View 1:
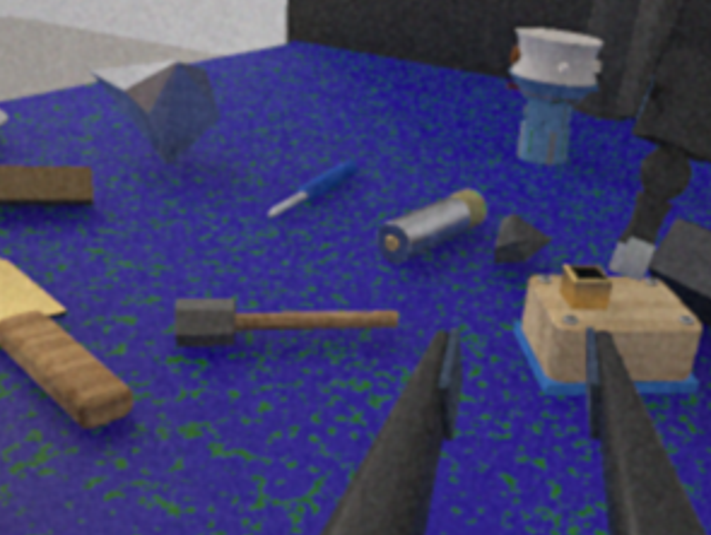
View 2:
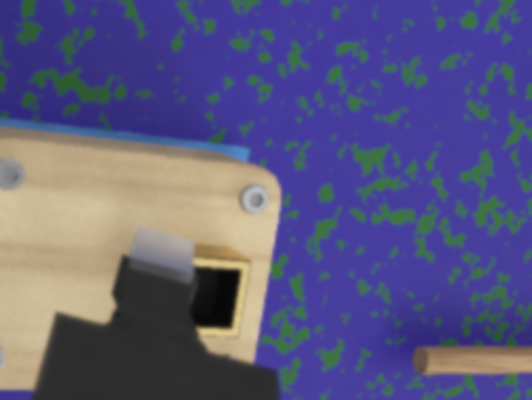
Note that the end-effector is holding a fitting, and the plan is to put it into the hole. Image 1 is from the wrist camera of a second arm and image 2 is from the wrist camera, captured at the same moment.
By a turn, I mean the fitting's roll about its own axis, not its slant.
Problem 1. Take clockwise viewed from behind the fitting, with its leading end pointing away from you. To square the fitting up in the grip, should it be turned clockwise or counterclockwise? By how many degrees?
Counterclockwise, 18 deg
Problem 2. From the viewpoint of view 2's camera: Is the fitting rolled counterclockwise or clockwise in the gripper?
Clockwise
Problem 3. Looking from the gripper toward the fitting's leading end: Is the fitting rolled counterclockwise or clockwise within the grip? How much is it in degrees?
Clockwise, 18 deg
